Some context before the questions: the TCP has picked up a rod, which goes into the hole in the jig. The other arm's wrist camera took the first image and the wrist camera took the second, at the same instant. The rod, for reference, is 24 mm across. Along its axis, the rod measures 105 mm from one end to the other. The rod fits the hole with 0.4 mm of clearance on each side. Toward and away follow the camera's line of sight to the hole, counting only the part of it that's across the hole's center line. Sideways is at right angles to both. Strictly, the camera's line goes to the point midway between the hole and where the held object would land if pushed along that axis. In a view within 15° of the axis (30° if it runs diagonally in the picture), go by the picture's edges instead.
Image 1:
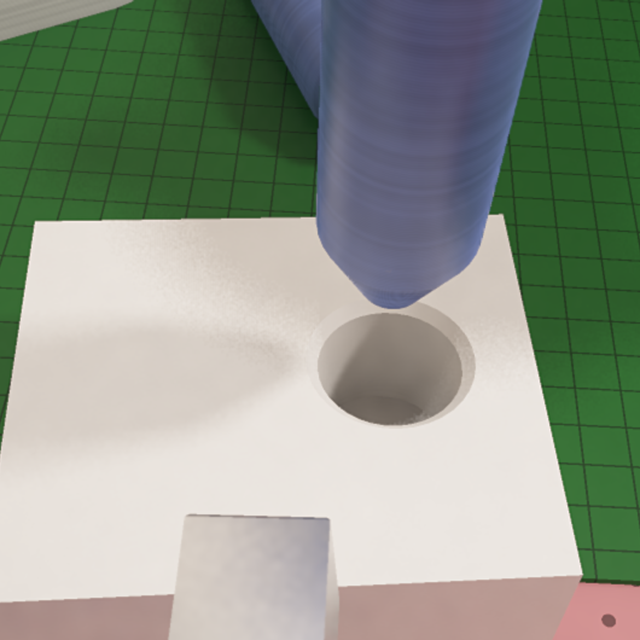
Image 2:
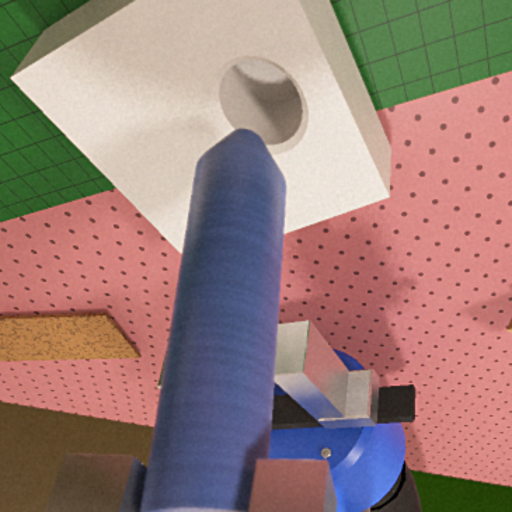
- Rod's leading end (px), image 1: [391, 281]

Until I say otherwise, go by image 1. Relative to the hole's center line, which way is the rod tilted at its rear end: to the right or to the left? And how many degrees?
Right, 1°
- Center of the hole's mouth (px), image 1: [390, 359]
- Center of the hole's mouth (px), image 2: [260, 109]
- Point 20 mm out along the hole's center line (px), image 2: [249, 150]
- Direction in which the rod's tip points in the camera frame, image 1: [-0.06, 0.47, 0.88]

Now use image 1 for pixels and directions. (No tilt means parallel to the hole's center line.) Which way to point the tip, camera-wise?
Toward the camera.

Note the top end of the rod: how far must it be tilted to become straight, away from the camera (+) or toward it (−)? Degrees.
8°
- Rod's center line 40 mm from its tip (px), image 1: [418, 84]
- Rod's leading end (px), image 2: [246, 145]
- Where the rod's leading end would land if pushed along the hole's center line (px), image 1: [384, 356]
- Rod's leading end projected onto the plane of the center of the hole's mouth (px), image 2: [255, 108]
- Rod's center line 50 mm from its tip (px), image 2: [229, 293]
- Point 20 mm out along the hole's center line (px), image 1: [400, 276]

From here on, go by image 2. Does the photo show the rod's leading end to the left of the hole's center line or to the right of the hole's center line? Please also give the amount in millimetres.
Left, 1.3 mm

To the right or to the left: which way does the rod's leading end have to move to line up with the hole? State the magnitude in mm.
Right, 1.3 mm
